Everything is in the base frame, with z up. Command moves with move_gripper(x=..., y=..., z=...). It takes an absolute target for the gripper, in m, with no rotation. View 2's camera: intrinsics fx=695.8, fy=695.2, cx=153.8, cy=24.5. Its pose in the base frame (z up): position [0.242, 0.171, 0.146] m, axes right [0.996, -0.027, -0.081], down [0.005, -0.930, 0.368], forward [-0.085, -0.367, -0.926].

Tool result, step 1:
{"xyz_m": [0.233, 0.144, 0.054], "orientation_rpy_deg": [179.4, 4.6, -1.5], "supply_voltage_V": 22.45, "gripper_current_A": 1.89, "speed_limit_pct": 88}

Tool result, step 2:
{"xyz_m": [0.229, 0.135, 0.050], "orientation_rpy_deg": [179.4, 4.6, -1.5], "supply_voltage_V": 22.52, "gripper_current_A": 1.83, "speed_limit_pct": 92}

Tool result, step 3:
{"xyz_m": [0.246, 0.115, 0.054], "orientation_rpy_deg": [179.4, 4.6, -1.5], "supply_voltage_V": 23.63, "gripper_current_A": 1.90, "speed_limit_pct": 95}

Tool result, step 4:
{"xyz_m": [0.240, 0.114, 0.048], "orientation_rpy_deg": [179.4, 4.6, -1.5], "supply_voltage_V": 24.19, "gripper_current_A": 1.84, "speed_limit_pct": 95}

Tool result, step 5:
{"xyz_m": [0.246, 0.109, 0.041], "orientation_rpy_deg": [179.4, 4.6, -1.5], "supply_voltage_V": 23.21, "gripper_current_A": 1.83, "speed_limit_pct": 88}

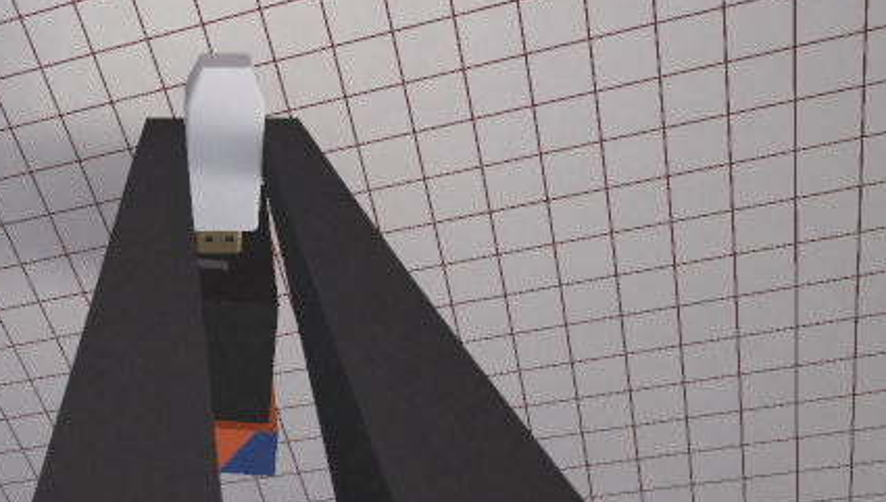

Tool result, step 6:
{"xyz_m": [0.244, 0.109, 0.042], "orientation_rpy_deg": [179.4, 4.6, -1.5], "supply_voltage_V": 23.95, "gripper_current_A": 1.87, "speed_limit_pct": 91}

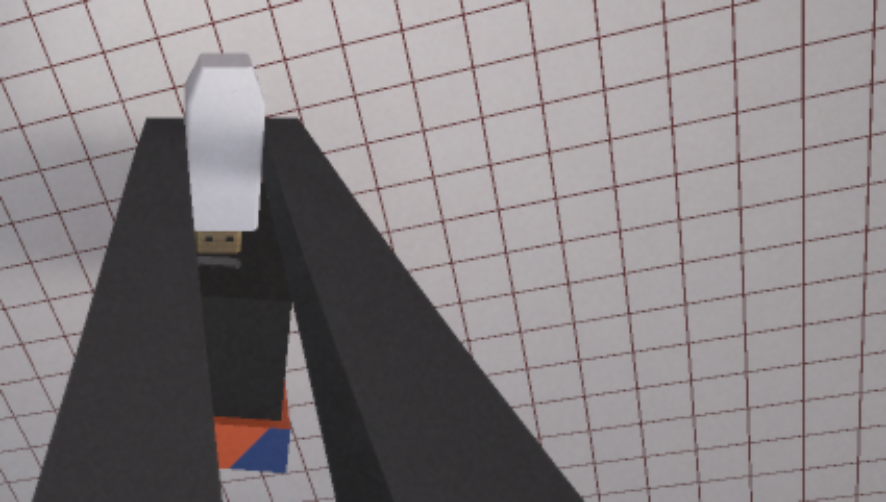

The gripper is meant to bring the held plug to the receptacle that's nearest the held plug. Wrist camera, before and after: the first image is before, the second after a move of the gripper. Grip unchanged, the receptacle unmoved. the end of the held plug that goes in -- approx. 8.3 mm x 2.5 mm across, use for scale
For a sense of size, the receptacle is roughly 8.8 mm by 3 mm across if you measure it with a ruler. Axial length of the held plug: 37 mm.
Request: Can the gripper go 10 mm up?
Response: move_gripper(x=0.244, y=0.109, z=0.052)
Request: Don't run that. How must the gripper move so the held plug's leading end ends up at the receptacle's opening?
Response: move_gripper(x=0.244, y=0.104, z=0.040)
